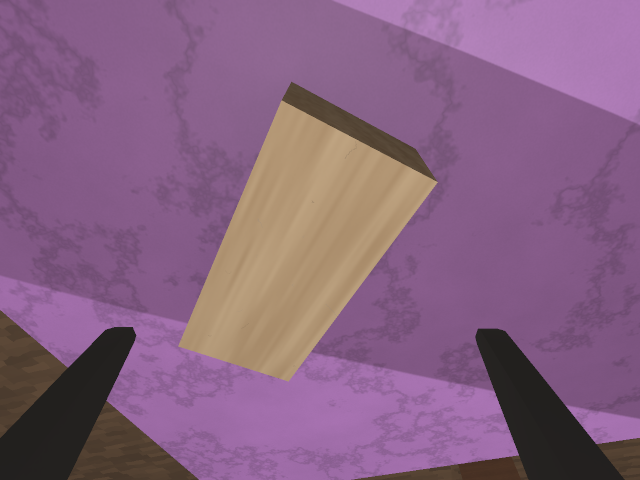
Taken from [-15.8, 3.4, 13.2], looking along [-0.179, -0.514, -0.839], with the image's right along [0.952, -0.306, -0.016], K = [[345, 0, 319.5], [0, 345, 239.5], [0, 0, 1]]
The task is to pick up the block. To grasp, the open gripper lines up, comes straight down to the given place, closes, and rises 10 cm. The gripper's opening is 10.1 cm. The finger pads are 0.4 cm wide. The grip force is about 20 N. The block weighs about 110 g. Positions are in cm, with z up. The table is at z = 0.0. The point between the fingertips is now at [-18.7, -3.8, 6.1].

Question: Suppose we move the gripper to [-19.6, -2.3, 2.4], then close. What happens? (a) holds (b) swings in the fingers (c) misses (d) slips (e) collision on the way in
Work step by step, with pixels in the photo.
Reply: Open fingertips: [137, 231] and [412, 231]
Their height above the table: 2.4 cm
Way in: clear.
The fingers overlap it by 0.8 cm from their tips.
Width at the pads: 5.8 cm
Once gripped, the pads press on it about 20° from head-on.
Weight: about 110 g
Center of mass: [289, 253], 1.8 cm horizontally from the middle of where it's gripped
The pads can hold that.
Answer: a

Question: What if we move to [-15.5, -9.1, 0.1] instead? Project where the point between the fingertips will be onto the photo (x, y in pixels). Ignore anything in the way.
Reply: [404, 297]
